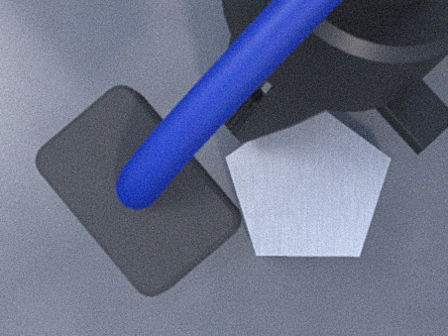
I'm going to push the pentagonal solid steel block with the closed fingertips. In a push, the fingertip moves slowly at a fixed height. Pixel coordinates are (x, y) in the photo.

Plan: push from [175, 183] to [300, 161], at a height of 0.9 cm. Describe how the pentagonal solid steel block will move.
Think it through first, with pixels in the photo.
In the photo, it goes mostly right.
The center of mass is at [307, 186].
The push's line passes above the center of mass.
Pushing right, above the center of mass, turns it clockwise.
Answer: It slides, and turns clockwise by about 30° (seen from above).
